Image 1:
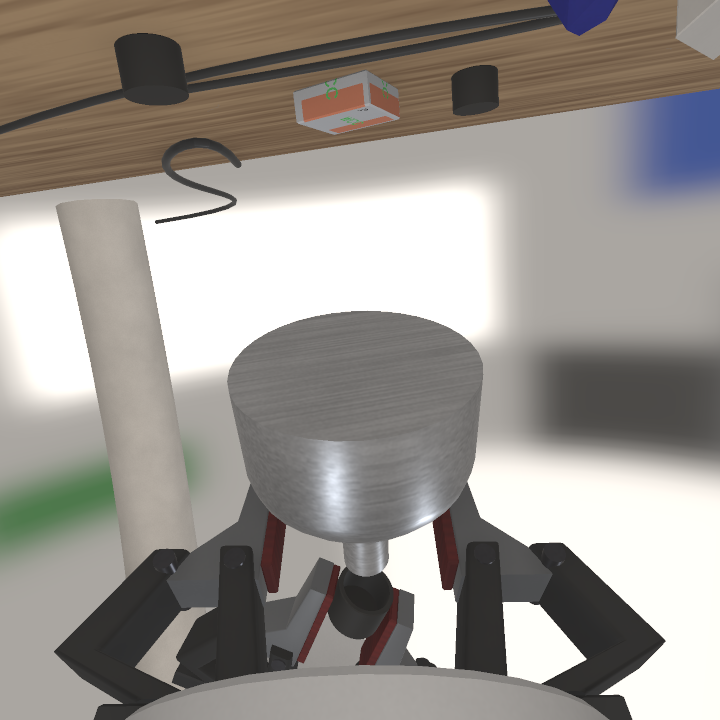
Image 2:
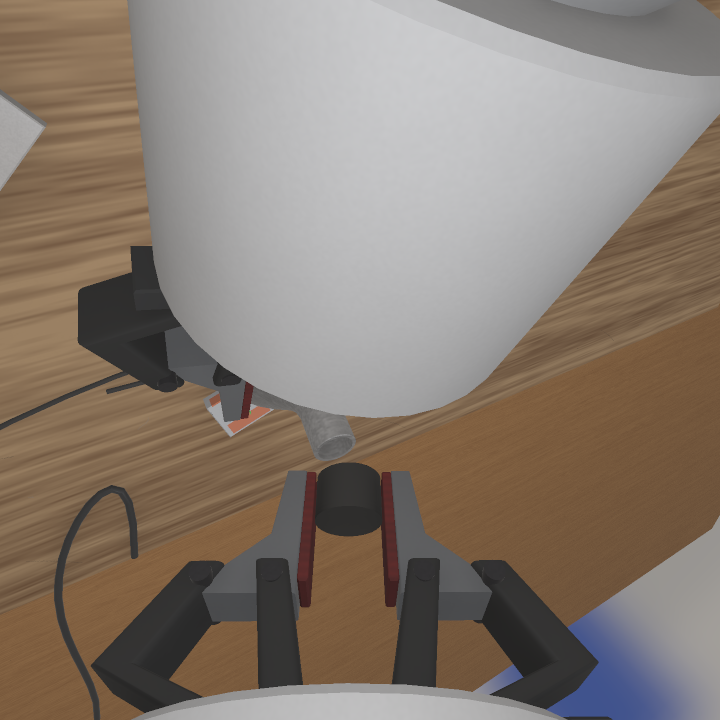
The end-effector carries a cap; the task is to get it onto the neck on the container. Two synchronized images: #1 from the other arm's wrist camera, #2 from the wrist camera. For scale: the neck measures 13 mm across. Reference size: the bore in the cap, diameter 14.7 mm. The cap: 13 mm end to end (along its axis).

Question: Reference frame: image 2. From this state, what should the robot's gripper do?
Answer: Tilt the cap's back end 20° to the right and 7° away from the viewer, pivoting on its leading end. Shift the cap 2 mm away from the viewer. Then slide it straight on.
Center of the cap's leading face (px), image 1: (366, 587)
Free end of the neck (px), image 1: (366, 557)
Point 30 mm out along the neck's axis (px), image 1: (370, 618)
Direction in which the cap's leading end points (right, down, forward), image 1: [0.32, -0.82, -0.48]
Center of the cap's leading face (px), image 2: (348, 478)
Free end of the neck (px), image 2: (335, 448)
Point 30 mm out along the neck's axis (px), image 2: (374, 544)
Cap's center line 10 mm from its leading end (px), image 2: (348, 512)
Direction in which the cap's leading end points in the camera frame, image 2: [-0.01, -0.71, 0.70]
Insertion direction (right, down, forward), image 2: [-0.36, -0.71, 0.60]
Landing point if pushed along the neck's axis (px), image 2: (335, 445)
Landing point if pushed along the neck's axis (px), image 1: (365, 562)

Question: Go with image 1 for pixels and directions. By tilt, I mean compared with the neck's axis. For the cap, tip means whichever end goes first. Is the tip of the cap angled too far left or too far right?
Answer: Too far right
